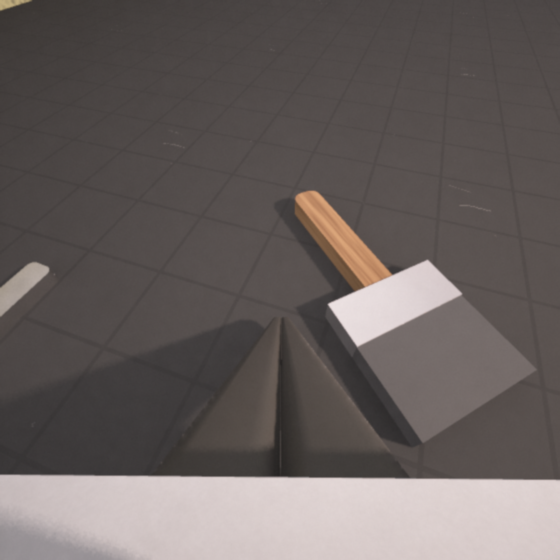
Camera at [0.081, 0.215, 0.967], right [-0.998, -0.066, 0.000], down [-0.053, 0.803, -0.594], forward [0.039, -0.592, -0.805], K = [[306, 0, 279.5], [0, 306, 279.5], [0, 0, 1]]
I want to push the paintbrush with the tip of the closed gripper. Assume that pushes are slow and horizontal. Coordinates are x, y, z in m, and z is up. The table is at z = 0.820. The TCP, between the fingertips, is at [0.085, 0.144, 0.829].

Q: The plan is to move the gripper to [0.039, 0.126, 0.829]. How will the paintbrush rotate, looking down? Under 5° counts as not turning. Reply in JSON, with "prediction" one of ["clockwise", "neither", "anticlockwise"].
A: {"prediction": "neither"}

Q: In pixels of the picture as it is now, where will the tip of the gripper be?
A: [370, 303]

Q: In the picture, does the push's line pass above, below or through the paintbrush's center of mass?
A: Through it
